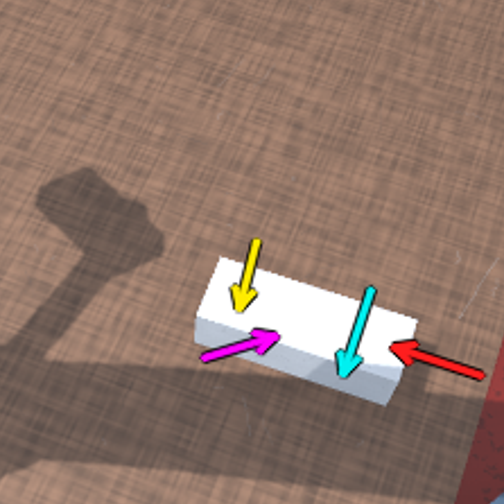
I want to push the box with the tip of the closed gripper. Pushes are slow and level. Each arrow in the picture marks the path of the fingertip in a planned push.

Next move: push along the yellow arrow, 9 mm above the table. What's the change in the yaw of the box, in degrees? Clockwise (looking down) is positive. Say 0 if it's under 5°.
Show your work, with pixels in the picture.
The push goes from (256, 241) to (239, 307).
In the picture, it goes mostly down.
The center of mass is at (303, 331).
The push's line passes left of the center of mass.
Pushing down, left of the center of mass, turns it counterclockwise.
Answer: -24
